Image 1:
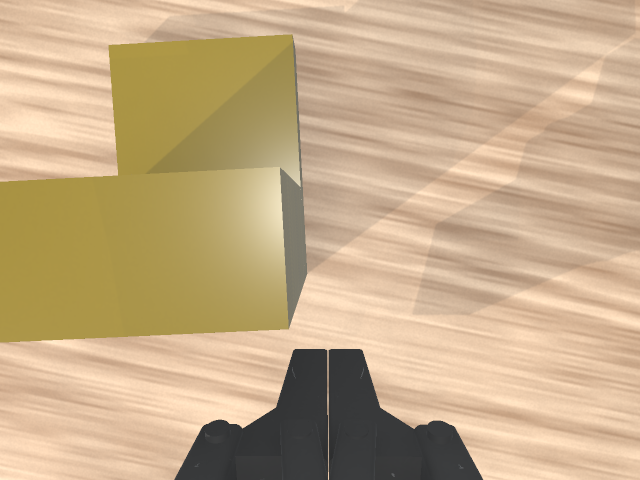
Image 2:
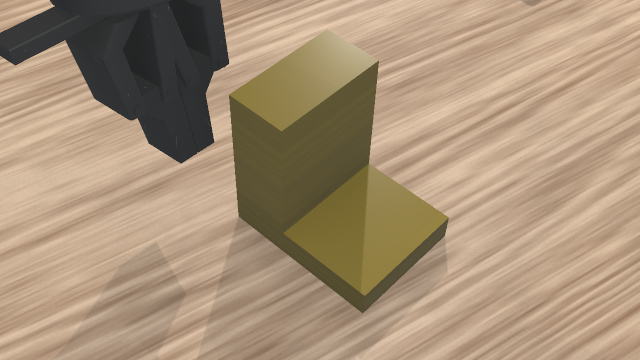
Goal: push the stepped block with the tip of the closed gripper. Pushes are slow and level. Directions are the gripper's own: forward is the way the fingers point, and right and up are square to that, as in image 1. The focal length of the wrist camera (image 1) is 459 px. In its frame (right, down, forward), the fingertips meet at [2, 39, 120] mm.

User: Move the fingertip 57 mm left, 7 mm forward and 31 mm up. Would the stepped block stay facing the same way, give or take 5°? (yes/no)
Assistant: no

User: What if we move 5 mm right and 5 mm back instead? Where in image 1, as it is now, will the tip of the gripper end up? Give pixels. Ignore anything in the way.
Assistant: [346, 401]

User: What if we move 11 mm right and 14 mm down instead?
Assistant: [370, 434]
